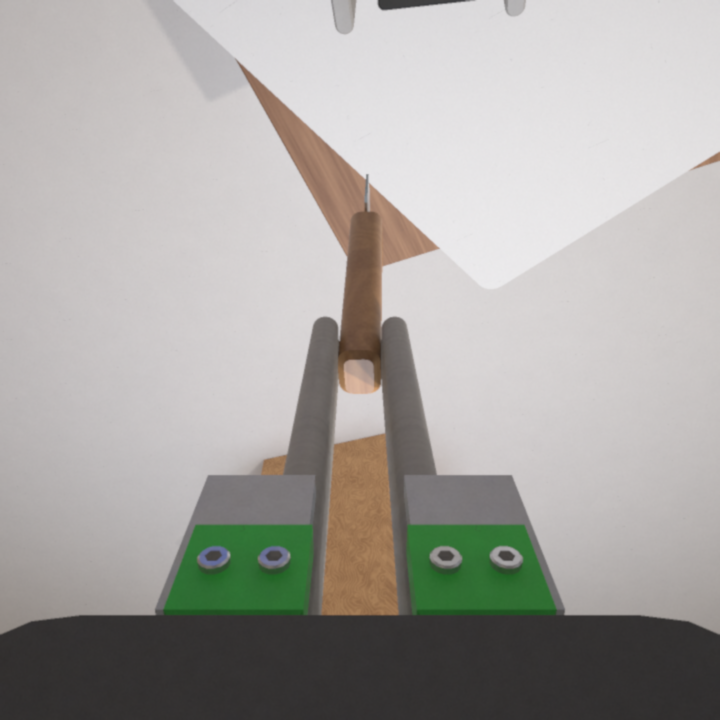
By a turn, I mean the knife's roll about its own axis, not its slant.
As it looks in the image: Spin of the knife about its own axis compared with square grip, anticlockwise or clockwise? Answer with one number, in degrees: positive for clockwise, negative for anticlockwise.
-2.4
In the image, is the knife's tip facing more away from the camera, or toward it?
Away
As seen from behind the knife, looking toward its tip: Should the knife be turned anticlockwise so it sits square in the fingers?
No
